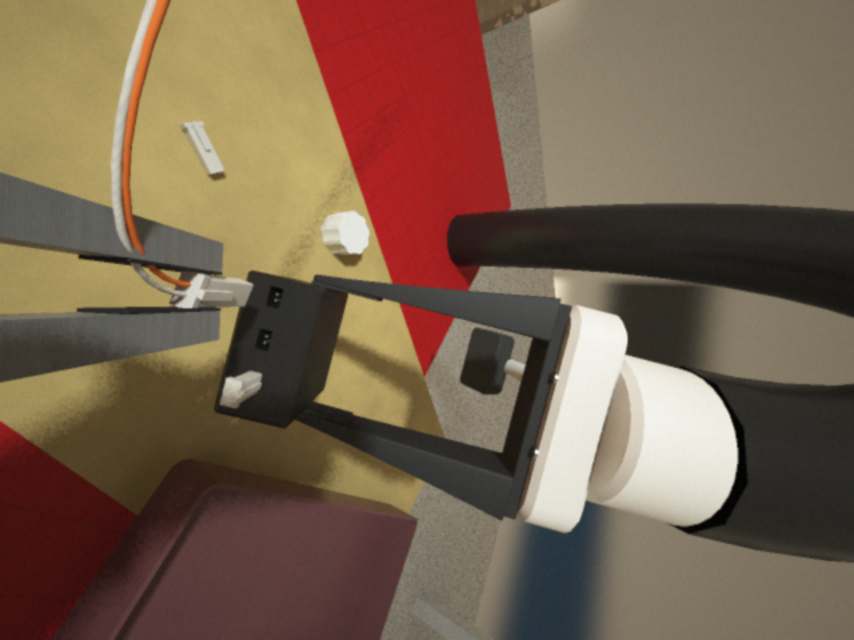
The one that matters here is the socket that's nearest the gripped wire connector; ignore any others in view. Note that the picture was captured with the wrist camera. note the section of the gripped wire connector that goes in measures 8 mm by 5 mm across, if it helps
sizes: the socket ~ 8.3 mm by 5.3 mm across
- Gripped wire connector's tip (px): [242, 292]
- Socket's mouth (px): [274, 297]
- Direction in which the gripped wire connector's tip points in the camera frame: [-0.04, -0.02, 1.00]
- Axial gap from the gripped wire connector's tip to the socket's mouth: 21 mm
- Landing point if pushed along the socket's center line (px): [271, 294]
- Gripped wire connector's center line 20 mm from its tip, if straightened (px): [199, 290]

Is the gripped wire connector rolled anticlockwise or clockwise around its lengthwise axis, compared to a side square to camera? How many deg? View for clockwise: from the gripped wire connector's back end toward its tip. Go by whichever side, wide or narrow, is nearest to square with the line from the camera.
Clockwise, 19°

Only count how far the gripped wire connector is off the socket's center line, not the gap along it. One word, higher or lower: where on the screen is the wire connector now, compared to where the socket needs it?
higher

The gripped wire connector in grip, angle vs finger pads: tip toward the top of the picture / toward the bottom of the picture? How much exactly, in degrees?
0°

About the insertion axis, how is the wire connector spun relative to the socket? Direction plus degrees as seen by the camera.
CW 8°

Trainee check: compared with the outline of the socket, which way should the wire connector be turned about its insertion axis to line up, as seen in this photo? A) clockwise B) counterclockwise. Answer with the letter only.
B

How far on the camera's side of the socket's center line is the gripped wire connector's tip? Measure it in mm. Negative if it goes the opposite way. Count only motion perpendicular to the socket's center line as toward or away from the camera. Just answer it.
-1

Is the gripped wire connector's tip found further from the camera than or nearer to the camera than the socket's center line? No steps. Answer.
Further

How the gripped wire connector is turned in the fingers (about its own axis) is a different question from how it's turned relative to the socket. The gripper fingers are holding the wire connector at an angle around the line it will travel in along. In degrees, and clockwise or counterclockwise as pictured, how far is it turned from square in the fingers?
19 degrees, clockwise

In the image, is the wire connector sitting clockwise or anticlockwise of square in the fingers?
clockwise
